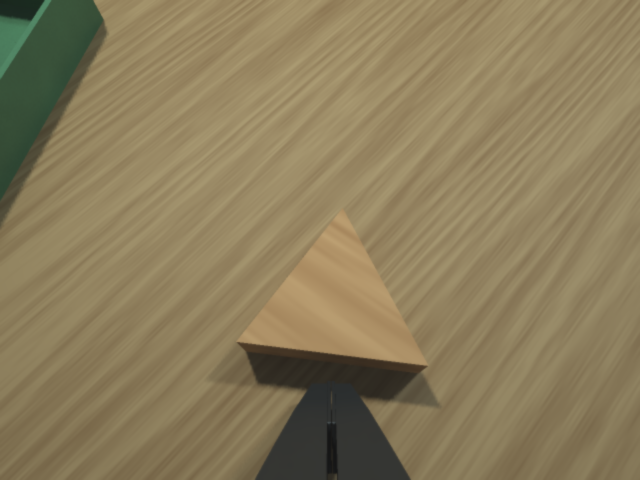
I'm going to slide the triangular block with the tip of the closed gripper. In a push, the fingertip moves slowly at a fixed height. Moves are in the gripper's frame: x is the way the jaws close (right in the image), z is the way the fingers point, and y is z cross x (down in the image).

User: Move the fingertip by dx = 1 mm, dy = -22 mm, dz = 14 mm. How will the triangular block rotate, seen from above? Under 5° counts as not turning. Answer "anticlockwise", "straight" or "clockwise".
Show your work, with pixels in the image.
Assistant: The push goes from (331, 403) to (333, 326).
In the image, it goes mostly up.
The center of mass is at (334, 307).
The push's line passes through the center of mass.
Pushing up, through the center of mass, slides it with almost no turn.
Answer: straight
